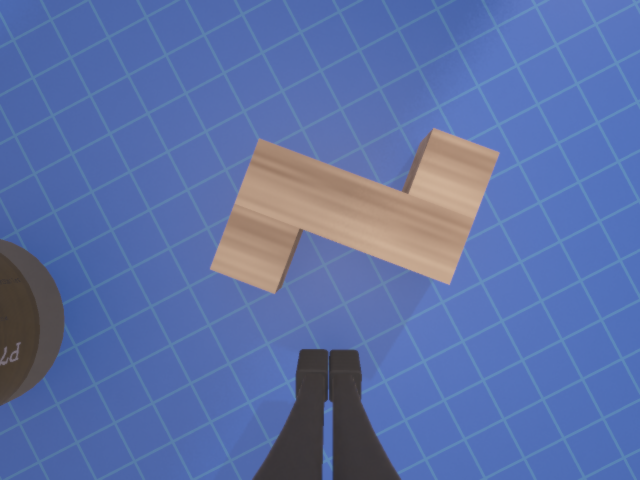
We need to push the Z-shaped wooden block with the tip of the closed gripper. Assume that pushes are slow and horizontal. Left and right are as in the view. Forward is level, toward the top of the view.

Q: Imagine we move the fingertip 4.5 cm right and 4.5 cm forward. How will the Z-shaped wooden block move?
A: It slides, and turns counterclockwise by about 25° (seen from above).

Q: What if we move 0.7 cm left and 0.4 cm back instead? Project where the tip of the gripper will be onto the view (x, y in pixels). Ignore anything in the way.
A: (308, 376)

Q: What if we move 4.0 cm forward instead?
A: (328, 246)

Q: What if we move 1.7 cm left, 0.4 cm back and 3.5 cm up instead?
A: (263, 411)
